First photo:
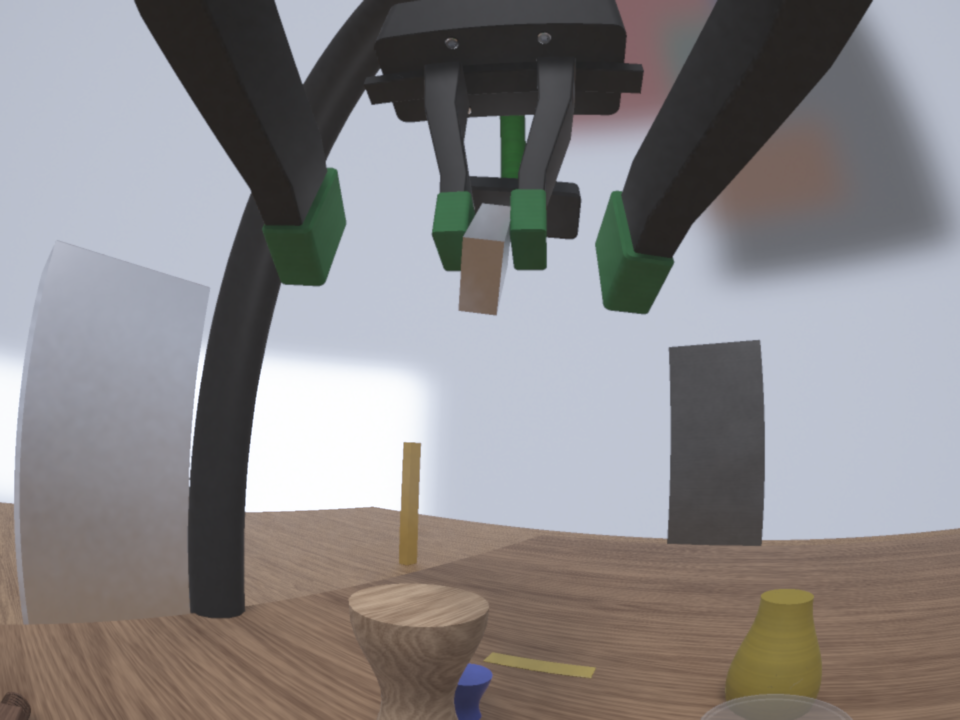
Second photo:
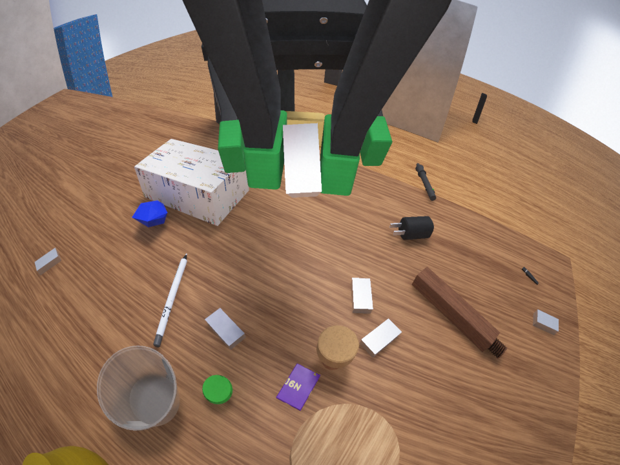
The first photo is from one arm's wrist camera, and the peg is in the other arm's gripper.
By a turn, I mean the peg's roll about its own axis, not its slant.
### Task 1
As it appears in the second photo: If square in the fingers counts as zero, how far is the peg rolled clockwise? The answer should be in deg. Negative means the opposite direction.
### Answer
-8
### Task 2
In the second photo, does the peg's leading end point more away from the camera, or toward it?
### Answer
Away
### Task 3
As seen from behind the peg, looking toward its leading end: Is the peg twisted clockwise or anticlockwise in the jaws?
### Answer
Anticlockwise
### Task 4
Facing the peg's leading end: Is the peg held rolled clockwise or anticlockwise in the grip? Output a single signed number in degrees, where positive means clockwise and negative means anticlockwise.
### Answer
8
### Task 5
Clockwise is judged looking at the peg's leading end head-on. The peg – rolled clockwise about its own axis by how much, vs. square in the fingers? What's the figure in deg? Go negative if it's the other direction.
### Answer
8
